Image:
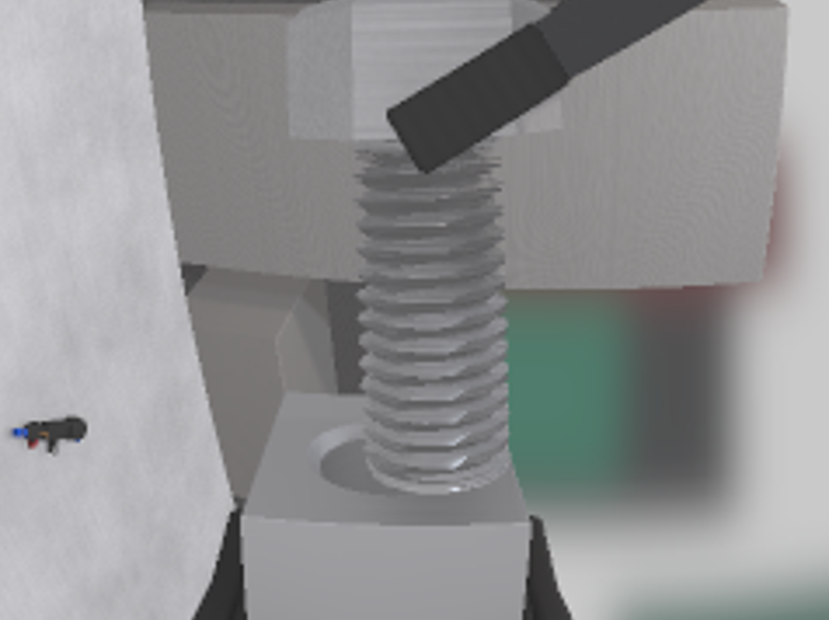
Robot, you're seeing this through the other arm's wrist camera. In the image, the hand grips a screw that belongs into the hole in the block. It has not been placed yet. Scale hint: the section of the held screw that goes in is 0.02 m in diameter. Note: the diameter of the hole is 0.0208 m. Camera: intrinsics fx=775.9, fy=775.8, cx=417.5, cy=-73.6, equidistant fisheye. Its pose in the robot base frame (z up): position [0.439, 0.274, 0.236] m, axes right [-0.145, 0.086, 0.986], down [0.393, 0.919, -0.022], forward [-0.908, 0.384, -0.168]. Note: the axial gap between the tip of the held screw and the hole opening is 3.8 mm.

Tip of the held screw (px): (437, 465)
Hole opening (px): (390, 455)
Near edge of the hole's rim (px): (387, 488)
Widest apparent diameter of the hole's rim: 141 px
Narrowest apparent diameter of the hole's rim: 62 px
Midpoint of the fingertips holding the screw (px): (397, 140)
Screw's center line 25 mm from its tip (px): (432, 297)
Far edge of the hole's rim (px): (392, 426)
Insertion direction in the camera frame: [-0.02, 0.98, -0.19]
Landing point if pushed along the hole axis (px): (436, 487)
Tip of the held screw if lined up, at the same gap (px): (390, 433)
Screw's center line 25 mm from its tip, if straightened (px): (443, 300)

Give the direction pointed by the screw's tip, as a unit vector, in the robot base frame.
[0.59, 0.80, 0.05]

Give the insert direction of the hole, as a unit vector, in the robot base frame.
[0.56, 0.83, -0.02]

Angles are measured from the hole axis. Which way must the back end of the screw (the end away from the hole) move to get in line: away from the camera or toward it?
Toward it

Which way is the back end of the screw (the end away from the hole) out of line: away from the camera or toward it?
Away from the camera

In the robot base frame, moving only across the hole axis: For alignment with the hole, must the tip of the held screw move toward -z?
Yes

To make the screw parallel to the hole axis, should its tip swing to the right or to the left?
Left

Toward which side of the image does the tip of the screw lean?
Right

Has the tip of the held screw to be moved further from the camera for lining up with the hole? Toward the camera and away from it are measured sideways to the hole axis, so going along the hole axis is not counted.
Yes

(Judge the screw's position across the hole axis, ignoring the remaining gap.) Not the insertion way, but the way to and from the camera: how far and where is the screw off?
9.8 mm too close to the camera
